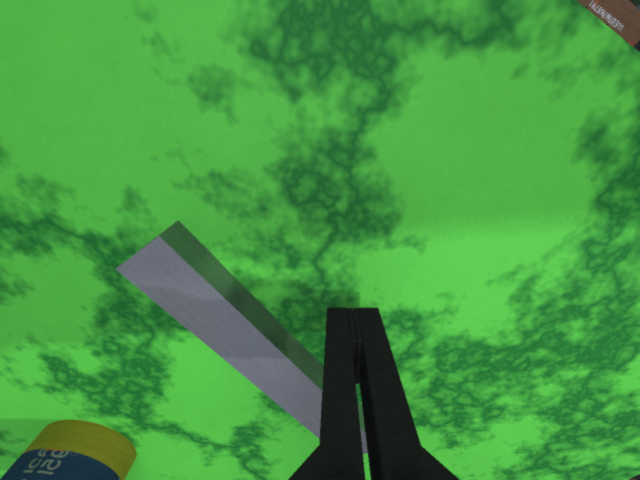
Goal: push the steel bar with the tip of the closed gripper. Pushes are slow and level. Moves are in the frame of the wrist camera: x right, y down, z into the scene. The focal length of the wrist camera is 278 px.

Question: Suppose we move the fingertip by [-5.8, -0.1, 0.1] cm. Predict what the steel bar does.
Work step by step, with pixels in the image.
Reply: The push goes from [351, 328] to [208, 325].
In the image, it goes mostly left.
The center of mass is at [277, 363]. Projected to the push's height, it's at [276, 368].
The push's line passes above the center of mass.
Pushing left, above the center of mass, turns it counterclockwise.
Answer: It slides, and turns counterclockwise by about 20° (seen from above).
